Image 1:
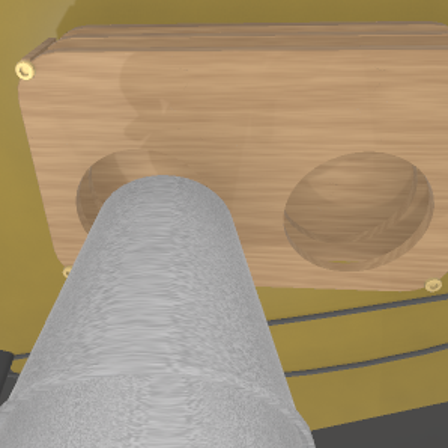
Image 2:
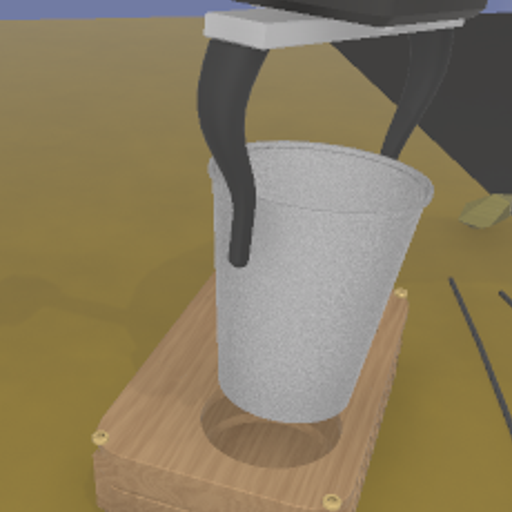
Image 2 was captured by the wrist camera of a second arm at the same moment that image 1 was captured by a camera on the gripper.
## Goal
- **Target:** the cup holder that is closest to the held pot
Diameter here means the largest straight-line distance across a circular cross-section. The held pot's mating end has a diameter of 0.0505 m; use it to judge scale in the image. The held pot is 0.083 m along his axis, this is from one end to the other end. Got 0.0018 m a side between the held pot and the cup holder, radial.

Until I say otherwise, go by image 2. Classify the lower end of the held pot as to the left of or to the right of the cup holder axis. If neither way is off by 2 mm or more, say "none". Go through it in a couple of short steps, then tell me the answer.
Tip at (284, 383), cup holder at (270, 419)
Gap along the axis ≈ 11.1 mm
Pushed straight in, it lands at (281, 406)
Its miss has a component of 9.9 px right
Scale that way ≈ 2.6 px/mm
Offset = 9.9 / 2.6 = 3.8 mm
=> Right

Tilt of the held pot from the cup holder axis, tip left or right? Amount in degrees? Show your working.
Tip at (284, 383)
50 mm back along its center line: (304, 265)
If it were straight, that would be at (295, 268)
The difference has a component of 8.4 px right
At about 2.91 px/mm, that's 8.4 / 2.91 = 2.9 mm
Its rear end leans asin(2.9 / 50) = 3° that way, so its tip points left
=> Left, 3 deg

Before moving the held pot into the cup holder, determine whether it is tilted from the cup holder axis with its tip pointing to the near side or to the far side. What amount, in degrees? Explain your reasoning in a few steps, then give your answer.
If it were straight, the held pot would be seen about 53° from end-on
It's seen about 57° from end-on
Its rear end leans 57 - 53 = 4° to the far side, so its tip points to the near side
=> Near side, 4 deg

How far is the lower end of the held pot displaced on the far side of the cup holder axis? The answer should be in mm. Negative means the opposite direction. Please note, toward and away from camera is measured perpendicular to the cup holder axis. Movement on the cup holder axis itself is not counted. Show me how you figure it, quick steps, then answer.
Image 2: tip at (284, 383), cup holder at (270, 419)
Image 1: tip at (165, 233), cup holder at (144, 212)
Let g be the gap along the axis, d the offset away from image 2's camera, and s the offset to the right in image 2
s ≈ 3.8 mm
In image 2 it looks 14.1 mm out along the axis: 0.77 g + 0.64 d - 0.01 s = 14.1
In image 1 it looks 5.5 mm out along the axis: 0.58 g - 0.41 d + 0.7 s = 5.5
Solving: g = 11.1 mm, d = 8.8 mm
=> 8.8

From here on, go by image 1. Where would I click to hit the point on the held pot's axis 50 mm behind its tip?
(158, 346)

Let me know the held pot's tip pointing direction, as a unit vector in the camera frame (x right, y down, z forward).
[0.00, -0.58, 0.81]

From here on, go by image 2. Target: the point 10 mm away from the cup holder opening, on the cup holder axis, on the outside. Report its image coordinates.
(272, 399)

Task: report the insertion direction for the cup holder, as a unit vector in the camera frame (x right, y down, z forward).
[0.00, 0.82, 0.57]

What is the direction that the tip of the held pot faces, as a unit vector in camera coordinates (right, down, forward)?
[-0.07, 0.85, 0.52]

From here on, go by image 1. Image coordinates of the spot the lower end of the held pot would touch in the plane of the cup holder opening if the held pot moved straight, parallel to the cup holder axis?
(169, 216)

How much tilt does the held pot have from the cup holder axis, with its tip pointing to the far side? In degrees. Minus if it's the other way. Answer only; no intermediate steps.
-1
